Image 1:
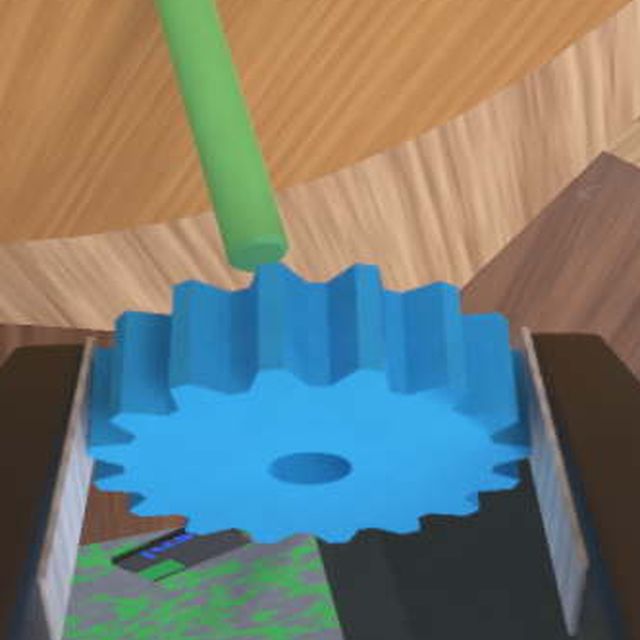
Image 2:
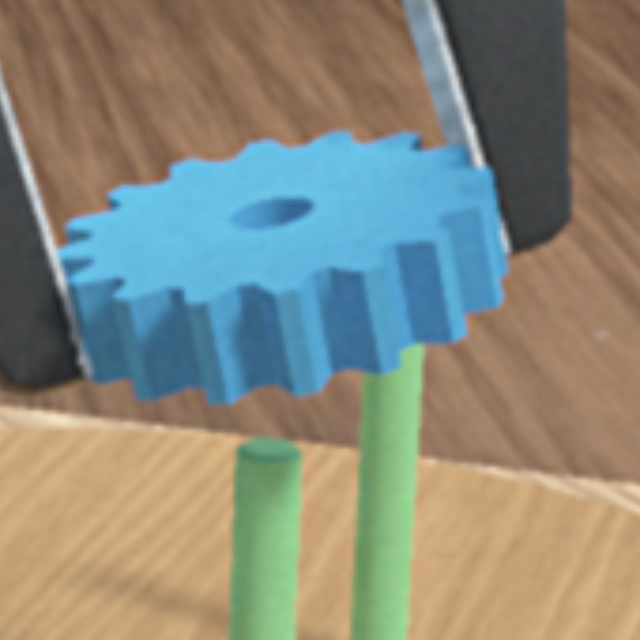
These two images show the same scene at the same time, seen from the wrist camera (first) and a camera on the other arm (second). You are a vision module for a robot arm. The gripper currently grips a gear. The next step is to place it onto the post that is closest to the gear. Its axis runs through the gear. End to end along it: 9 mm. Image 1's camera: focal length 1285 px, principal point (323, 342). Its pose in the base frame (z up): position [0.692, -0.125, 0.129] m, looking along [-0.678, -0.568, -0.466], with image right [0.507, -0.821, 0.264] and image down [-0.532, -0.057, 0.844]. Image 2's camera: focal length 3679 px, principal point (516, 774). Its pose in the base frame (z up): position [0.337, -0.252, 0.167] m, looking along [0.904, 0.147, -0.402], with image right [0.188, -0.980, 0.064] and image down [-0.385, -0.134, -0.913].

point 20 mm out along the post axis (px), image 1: (320, 461)

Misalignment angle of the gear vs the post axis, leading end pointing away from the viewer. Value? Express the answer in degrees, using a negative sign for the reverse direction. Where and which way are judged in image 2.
5

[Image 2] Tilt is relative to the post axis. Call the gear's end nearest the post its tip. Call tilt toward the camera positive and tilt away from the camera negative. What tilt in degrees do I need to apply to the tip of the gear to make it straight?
+5°

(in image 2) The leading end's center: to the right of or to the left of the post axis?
right

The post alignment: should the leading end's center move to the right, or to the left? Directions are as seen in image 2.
left
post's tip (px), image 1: (259, 257)
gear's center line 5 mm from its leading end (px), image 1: (309, 428)
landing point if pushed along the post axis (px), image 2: (286, 448)
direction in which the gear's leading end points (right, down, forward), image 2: [0.16, 0.86, 0.48]
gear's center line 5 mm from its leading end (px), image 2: (280, 254)
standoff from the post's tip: 11.7 mm

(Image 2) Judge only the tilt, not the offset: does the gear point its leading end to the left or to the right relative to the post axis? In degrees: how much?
13° right

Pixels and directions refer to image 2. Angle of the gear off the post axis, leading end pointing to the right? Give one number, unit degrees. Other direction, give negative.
13
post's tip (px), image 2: (269, 446)
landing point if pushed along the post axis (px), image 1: (273, 260)
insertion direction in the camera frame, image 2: [-0.06, 0.91, 0.40]
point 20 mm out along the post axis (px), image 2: (278, 209)
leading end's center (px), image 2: (292, 311)
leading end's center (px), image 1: (308, 374)
